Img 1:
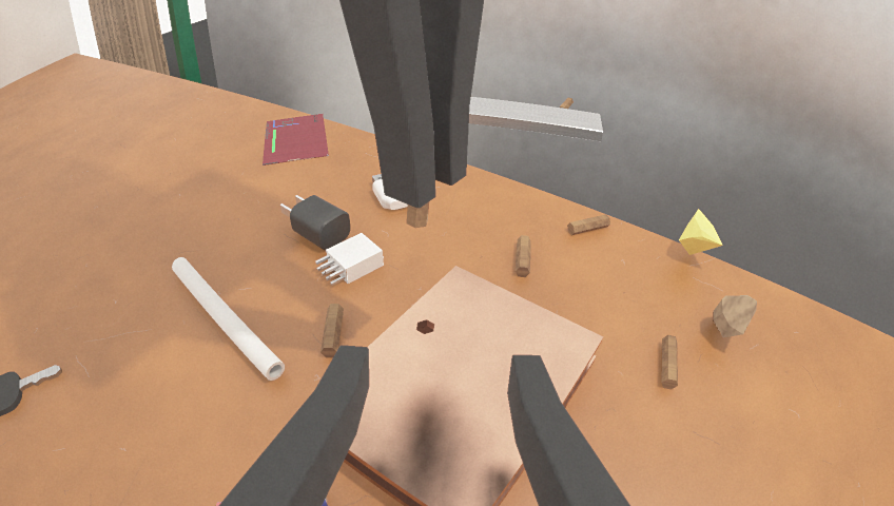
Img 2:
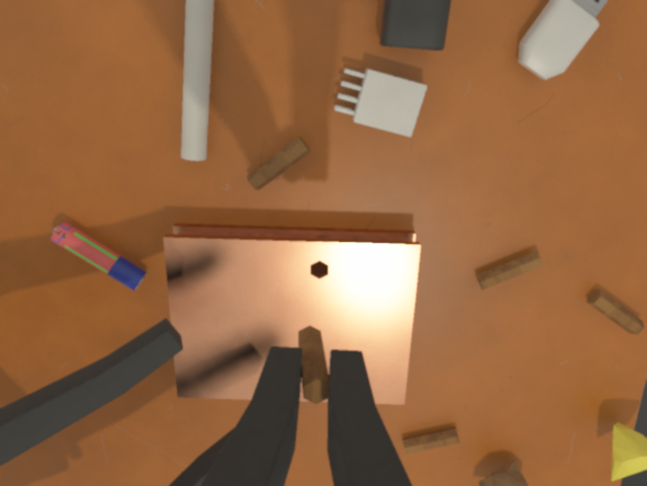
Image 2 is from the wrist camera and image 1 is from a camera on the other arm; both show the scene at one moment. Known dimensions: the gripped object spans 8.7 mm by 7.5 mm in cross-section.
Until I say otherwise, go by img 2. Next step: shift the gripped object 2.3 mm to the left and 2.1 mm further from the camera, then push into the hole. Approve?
Not yet. That move goes the wrong way. Tilt the gripped object's tail end 6.5° to the left, pivoting on its tip. Shift the gripped object 2.3 mm to the right and 2.1 mm further from the camera. Then slide it straight in.

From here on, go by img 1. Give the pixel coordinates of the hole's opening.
[425, 326]

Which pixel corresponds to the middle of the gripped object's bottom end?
[417, 222]

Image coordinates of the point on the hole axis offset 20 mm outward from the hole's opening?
[425, 296]

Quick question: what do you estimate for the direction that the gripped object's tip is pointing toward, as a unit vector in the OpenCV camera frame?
[-0.10, 0.82, 0.57]

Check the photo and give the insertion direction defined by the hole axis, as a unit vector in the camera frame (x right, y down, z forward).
[-0.03, 0.77, 0.64]

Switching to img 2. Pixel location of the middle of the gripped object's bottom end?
[309, 336]

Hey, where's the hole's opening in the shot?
[319, 269]

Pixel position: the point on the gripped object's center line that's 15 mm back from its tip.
[312, 362]

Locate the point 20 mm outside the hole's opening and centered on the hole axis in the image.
[318, 289]

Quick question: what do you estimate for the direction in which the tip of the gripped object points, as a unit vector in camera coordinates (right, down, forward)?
[-0.10, -0.37, 0.92]

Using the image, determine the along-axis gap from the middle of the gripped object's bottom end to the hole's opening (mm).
59.6 mm

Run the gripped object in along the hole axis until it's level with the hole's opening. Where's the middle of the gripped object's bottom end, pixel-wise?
[314, 265]

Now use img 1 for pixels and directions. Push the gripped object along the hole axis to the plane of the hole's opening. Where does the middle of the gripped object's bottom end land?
[418, 327]
